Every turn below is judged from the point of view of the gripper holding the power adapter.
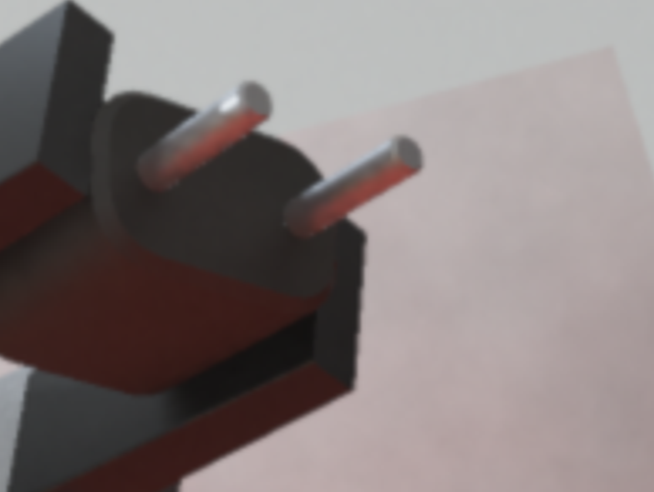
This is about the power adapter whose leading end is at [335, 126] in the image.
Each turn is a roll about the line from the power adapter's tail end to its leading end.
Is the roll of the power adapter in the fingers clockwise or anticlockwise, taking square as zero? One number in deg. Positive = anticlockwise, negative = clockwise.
-14
